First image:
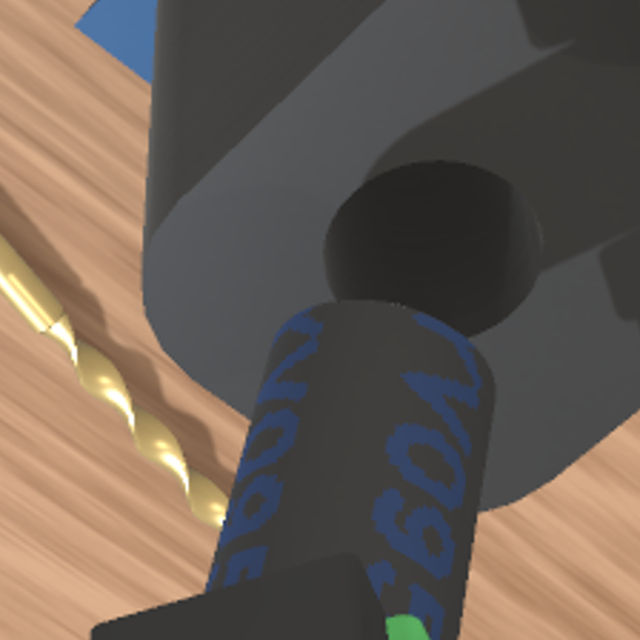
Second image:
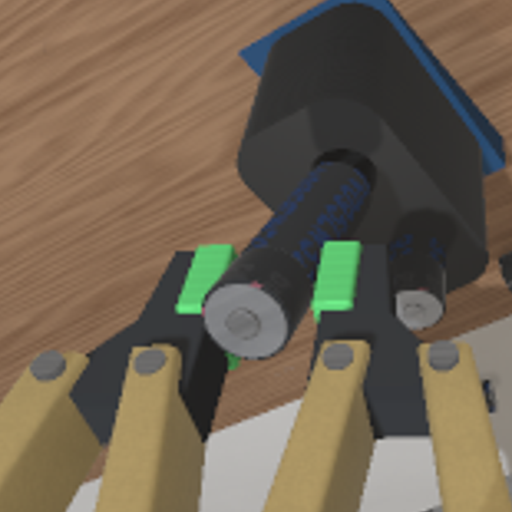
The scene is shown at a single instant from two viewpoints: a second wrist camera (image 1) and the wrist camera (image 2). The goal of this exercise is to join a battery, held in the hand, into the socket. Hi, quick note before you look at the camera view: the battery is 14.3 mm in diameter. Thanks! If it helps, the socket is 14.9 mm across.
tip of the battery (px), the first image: (382, 371)
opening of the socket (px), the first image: (433, 254)
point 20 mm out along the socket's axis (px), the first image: (469, 449)
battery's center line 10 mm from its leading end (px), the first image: (354, 504)
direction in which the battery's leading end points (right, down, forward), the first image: [0.25, -0.63, 0.73]
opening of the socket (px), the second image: (344, 176)
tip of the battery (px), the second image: (338, 193)
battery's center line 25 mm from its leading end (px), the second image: (298, 247)
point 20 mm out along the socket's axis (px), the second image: (335, 238)
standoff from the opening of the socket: 11.2 mm
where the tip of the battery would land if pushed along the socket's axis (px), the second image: (342, 159)
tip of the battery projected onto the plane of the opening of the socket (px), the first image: (368, 269)
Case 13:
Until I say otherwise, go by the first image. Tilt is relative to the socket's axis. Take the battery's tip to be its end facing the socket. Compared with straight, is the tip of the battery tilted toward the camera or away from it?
The tip is tilted 12° toward the camera.
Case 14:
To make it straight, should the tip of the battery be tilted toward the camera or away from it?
The tip should be tilted 12° away from the camera.
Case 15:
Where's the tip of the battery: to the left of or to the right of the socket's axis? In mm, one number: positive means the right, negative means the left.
-4.4
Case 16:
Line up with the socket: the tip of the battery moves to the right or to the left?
right
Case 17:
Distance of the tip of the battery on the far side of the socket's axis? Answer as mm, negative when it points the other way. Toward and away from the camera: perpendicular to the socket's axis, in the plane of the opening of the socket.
+0.5
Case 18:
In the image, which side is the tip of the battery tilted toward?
Right
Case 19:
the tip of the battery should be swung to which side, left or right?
left
